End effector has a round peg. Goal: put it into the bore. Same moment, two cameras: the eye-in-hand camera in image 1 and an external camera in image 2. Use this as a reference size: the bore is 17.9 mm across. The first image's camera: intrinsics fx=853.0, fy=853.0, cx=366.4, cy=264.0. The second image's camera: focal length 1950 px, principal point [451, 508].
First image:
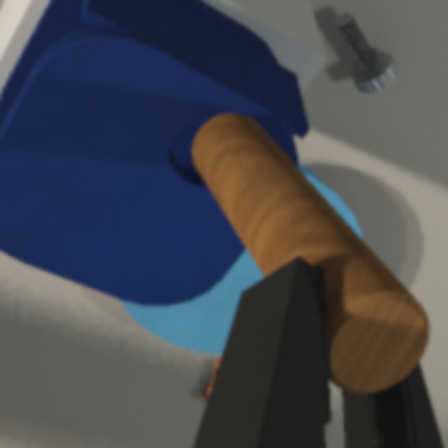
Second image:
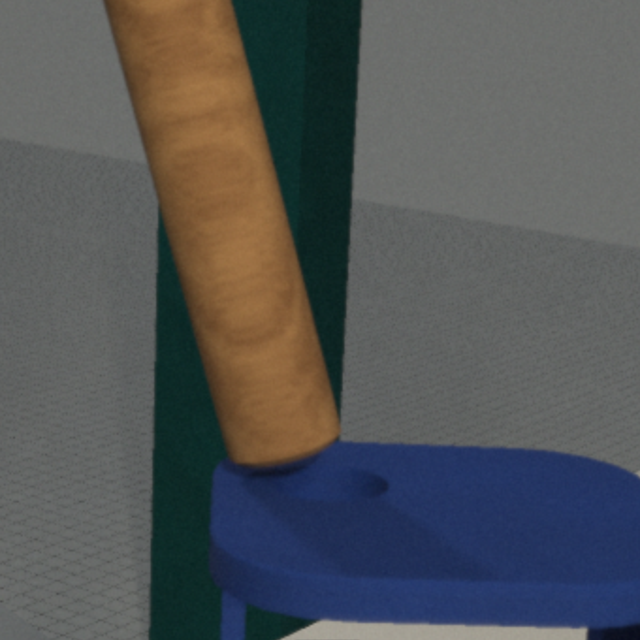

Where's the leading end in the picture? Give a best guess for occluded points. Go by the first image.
[229, 148]

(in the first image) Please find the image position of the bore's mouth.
[208, 155]

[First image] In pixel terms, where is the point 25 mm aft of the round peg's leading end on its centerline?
[260, 189]

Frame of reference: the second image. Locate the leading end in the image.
[287, 450]

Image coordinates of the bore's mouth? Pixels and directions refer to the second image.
[328, 482]

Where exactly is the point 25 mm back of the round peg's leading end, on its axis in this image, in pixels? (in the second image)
[243, 287]

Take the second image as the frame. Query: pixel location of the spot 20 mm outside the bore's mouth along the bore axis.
[335, 351]

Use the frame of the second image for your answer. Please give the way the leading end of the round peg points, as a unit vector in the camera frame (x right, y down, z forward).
[0.23, 0.93, 0.28]

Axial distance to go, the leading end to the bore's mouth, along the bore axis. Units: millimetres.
4.4 mm

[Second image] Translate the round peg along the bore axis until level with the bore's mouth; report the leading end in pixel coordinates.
[285, 478]

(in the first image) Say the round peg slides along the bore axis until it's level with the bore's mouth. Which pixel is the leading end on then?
[228, 137]

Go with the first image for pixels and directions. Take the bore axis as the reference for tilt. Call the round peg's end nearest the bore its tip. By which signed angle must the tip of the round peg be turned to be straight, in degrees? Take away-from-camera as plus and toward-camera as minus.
-12°

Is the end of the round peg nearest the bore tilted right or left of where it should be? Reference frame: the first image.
left

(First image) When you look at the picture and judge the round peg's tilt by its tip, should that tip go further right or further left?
The tip should go further right.

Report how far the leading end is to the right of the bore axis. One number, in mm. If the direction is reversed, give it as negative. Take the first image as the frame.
4.7

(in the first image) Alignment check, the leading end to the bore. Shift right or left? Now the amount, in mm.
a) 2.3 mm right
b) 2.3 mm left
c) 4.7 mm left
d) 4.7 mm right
c

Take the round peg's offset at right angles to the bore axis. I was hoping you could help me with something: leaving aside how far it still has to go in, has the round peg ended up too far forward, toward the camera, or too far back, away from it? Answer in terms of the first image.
forward

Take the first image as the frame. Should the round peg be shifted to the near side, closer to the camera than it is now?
No
